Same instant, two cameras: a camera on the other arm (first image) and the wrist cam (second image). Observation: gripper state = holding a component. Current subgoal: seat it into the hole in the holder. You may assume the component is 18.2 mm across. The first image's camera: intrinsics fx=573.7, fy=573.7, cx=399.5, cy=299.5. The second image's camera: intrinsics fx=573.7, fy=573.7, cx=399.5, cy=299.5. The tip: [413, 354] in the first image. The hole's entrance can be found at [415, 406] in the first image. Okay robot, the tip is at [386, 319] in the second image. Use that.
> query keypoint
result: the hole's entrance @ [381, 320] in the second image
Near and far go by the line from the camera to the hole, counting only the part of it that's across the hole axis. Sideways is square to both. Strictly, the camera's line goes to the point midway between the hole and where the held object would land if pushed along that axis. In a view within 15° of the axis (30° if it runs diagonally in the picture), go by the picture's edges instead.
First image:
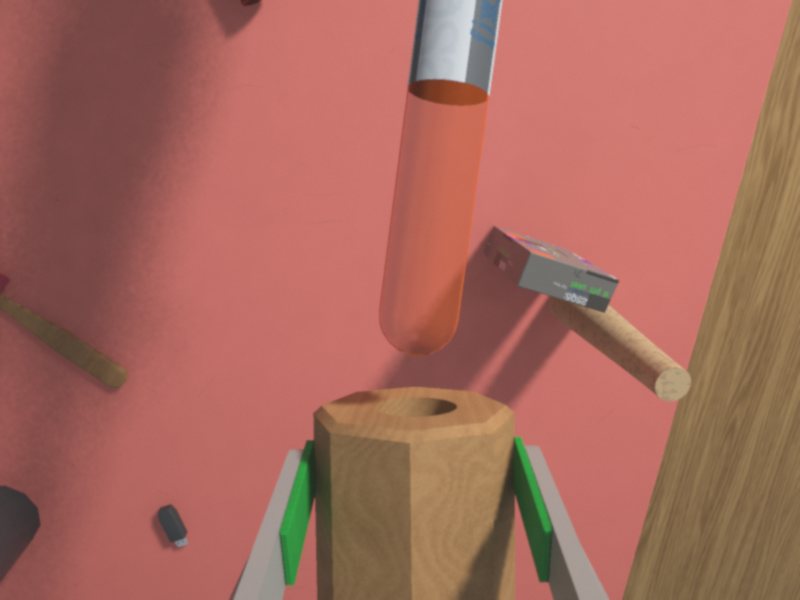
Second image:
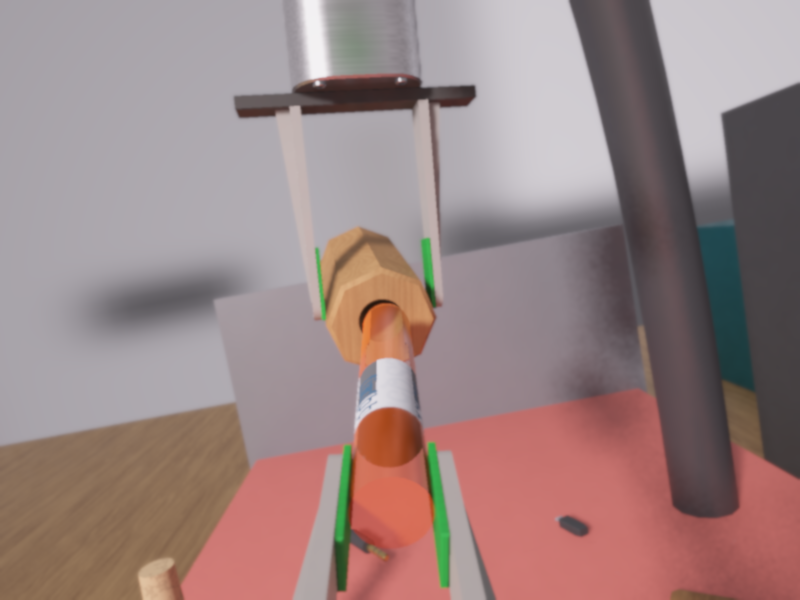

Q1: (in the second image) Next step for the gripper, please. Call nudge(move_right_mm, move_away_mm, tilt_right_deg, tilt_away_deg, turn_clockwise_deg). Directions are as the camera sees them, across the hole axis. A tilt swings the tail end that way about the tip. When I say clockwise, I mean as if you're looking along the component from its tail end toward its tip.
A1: nudge(-2.2, 5.1, 8, 3, 0)
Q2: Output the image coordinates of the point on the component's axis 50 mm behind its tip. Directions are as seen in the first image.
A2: [442, 133]
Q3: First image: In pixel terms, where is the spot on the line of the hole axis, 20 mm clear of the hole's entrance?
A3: [414, 322]
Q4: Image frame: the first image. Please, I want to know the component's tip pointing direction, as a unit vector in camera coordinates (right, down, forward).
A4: [-0.13, 0.99, 0.06]
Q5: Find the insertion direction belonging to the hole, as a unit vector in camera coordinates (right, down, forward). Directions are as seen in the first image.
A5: [0.01, 1.00, 0.05]
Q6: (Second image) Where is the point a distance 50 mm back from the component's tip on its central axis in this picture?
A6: [387, 373]
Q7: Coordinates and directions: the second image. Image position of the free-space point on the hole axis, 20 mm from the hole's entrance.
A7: [388, 338]
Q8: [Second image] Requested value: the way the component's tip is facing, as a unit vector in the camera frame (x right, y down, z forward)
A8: [-0.03, -0.32, 0.95]
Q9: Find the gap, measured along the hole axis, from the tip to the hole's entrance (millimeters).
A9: 13.3 mm
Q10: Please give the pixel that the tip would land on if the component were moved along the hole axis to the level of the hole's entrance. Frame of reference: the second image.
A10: [381, 308]
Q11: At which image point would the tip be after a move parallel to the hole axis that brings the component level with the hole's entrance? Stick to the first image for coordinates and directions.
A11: [413, 412]
